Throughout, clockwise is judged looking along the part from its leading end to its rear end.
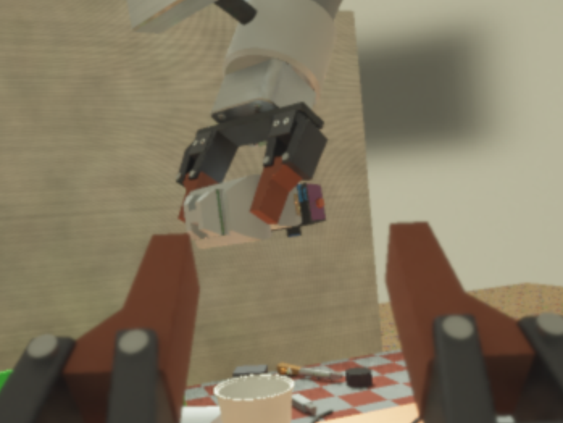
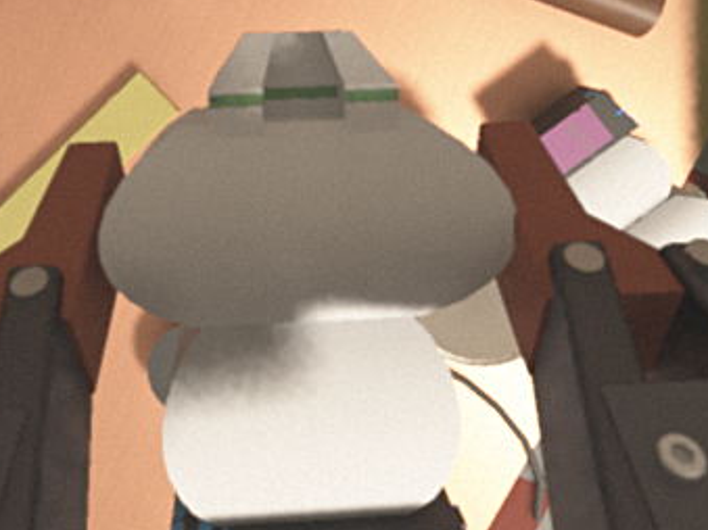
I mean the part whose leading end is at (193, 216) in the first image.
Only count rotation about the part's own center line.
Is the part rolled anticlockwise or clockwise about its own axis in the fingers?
Anticlockwise
